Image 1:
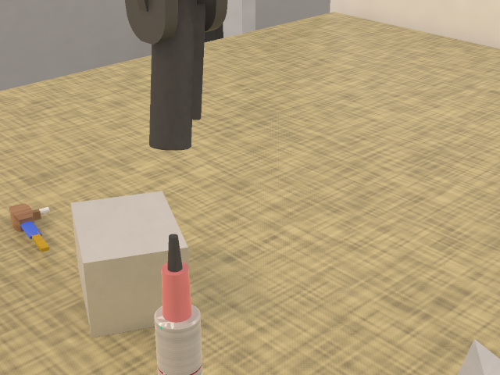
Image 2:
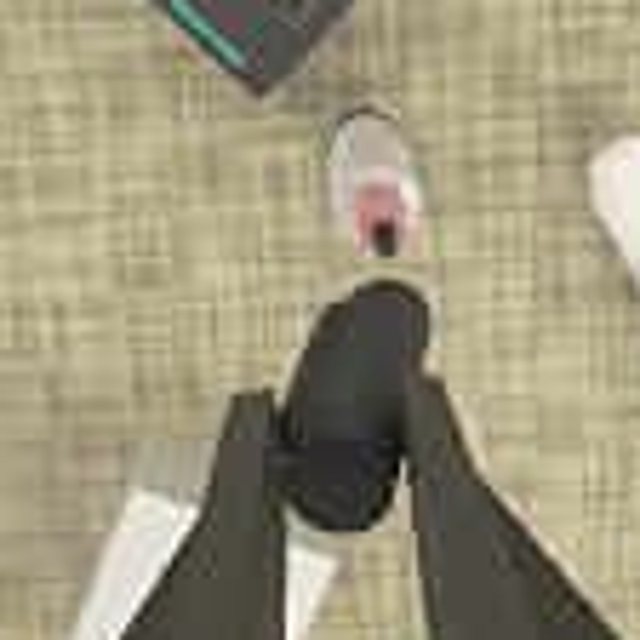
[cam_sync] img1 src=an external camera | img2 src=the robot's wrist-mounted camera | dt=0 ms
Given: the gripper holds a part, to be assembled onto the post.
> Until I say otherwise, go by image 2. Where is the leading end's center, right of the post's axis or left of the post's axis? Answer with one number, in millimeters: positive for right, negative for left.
-1.7

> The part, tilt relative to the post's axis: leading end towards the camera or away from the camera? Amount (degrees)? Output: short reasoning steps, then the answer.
Leading end at [387, 319]
30 mm back along its center line: [350, 444]
If it were straight, that would be at [404, 411]
The difference has a component of 24.9 px away from the camera
At about 9.25 px/mm, that's 24.9 / 9.25 = 2.7 mm
Its rear end leans asin(2.7 / 30) = 5° that way, so its leading end points towards the camera
Final answer: 5° towards

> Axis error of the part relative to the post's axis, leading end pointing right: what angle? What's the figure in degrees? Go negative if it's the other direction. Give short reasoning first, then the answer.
Leading end at [387, 319]
30 mm back along its center line: [350, 444]
If it were straight, that would be at [404, 411]
The difference has a component of 59.9 px left
At about 9.99 px/mm, that's 59.9 / 9.99 = 6.0 mm
Its rear end leans asin(6.0 / 30) = 12° that way, so its leading end points right
Final answer: 12

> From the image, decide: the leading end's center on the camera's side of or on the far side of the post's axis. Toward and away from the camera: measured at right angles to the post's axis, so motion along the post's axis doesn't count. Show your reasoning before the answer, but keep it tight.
Image 2: leading end at [387, 319], post at [387, 251]
Image 1: leading end at [170, 146], post at [173, 236]
Let g be the gap along the axis, d the offset away from image 2's camera, and s the offset to the right in image 2
s ≈ -1.7 mm
In image 2 it looks 8.0 mm out along the axis: 0.26 g + 0.96 d + 0.02 s = 8.0
In image 1 it looks 23.6 mm out along the axis: 0.87 g + 0.35 d - 0.34 s = 23.6
Solving: g = 25.9 mm, d = 1.3 mm
Final answer: far side

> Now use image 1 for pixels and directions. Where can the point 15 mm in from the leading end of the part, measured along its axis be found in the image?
[172, 89]

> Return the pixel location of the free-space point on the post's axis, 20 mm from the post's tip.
[170, 170]

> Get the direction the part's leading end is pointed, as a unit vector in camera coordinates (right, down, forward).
[-0.06, 0.97, 0.24]

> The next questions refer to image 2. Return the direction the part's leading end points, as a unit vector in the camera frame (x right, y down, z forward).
[0.15, -0.44, 0.89]

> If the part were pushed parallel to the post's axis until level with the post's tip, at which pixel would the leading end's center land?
[377, 262]

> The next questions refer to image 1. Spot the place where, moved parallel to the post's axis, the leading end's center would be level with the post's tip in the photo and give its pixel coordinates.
[174, 232]

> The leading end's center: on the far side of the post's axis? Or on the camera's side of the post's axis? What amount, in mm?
2.1 mm to the far side

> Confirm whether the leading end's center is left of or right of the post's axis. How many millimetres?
0.3 mm right
